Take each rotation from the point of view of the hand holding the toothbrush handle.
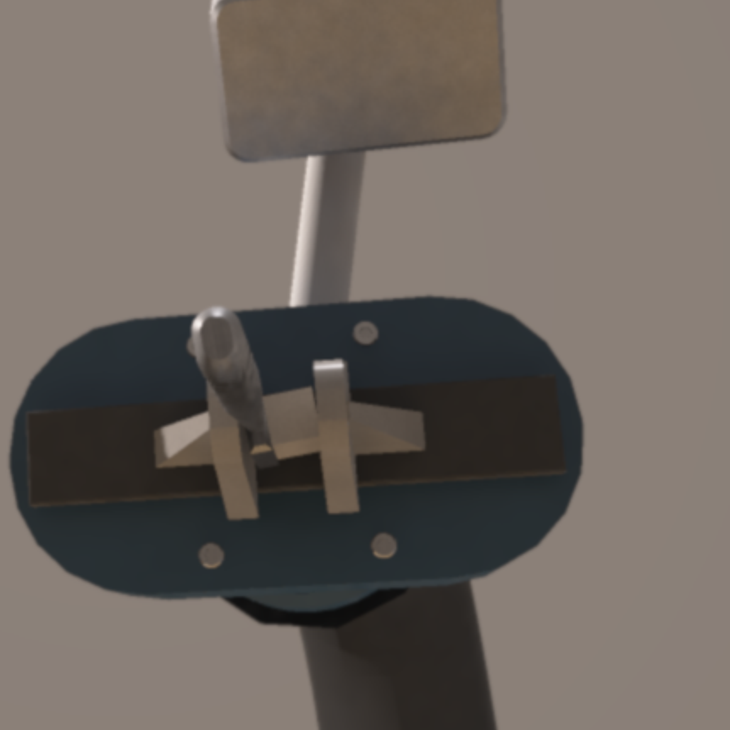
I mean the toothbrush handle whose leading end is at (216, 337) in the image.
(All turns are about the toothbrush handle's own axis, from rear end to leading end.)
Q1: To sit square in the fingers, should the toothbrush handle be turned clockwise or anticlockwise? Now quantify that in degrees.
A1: 7 deg anticlockwise
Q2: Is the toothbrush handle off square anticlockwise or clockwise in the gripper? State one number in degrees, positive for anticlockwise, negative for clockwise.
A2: -7
